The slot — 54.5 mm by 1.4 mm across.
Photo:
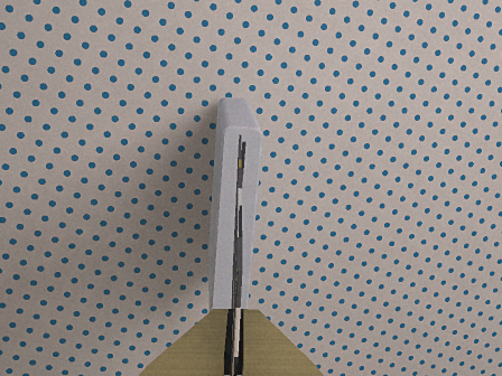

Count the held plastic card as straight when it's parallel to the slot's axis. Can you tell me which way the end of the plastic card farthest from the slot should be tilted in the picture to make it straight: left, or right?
Right
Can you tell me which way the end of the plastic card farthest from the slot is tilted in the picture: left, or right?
Left
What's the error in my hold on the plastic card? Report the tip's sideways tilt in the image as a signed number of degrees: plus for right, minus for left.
4°
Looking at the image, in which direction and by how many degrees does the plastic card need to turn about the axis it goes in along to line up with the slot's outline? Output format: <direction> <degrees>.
clockwise 2
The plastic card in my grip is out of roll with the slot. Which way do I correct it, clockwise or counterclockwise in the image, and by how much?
Clockwise, by 2°.
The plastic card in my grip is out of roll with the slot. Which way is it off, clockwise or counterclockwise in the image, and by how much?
Counterclockwise, by 2°.
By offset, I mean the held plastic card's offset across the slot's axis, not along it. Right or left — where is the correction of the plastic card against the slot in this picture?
Right
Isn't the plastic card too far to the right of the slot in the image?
No
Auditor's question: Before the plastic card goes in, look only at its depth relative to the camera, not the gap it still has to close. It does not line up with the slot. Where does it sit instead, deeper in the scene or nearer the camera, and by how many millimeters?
Nearer the camera, 7.6 mm
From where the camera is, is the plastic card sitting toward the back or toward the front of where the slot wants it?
front
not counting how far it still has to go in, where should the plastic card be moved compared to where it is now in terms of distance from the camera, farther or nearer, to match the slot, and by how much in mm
farther, 7.6 mm
